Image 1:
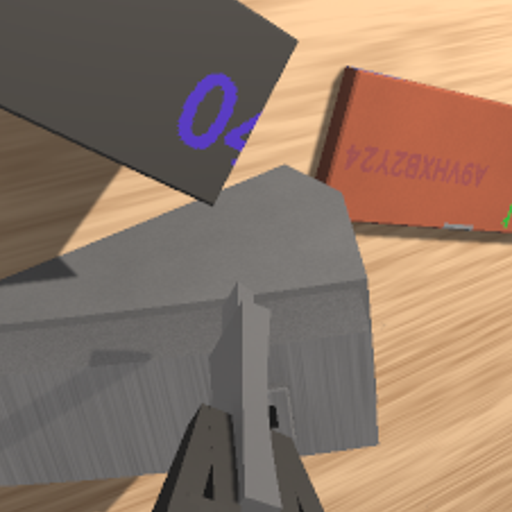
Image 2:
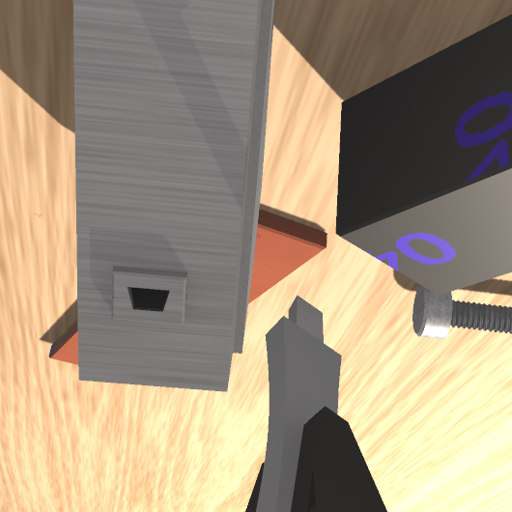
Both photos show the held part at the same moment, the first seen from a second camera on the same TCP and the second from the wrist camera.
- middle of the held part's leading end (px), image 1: (239, 297)
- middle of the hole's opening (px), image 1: (264, 418)
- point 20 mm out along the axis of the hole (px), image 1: (272, 501)
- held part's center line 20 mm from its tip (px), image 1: (239, 376)
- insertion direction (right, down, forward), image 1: [-0.06, -0.39, 0.92]
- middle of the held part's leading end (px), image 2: (303, 309)
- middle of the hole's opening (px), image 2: (148, 299)
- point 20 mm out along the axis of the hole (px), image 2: (123, 378)
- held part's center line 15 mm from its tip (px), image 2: (303, 364)
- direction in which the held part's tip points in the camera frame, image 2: [-0.03, -0.39, 0.92]
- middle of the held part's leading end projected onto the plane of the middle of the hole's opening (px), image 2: (303, 308)
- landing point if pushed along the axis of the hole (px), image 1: (239, 296)
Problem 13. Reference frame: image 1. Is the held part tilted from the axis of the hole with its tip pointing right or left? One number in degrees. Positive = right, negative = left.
+2
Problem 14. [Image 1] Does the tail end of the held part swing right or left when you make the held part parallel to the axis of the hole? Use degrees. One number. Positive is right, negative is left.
+2
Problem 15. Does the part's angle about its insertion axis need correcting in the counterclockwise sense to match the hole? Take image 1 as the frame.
Yes.
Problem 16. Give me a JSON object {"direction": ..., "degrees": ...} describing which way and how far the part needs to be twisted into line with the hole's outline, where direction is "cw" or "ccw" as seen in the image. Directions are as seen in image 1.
{"direction": "ccw", "degrees": 34}
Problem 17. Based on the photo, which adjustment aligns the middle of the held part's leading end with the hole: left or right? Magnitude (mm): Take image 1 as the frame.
2.6 mm right
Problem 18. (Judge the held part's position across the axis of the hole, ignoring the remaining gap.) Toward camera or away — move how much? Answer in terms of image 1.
25.6 mm away from the camera.
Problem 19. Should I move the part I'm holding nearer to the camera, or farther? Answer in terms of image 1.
I should move it farther.
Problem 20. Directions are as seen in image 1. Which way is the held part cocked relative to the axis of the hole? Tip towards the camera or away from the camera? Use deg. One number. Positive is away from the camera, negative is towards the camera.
0
